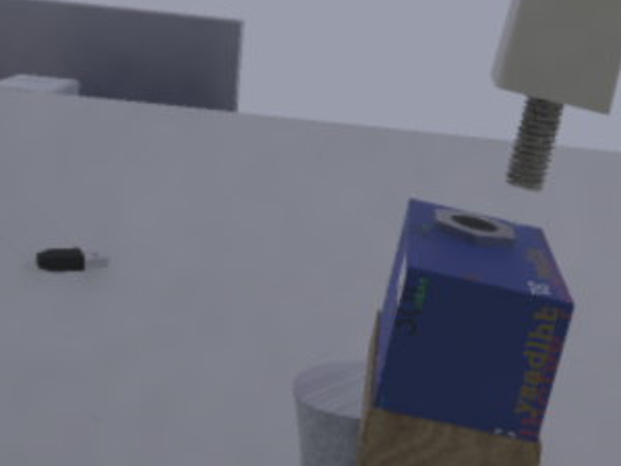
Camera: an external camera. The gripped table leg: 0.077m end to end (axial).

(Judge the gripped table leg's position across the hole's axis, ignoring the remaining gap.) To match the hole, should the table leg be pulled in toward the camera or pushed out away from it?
Pulled in

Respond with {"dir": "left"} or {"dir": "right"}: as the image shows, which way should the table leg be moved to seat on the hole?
{"dir": "left"}

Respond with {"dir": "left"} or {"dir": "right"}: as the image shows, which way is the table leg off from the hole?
{"dir": "right"}

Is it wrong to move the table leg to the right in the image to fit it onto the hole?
Yes
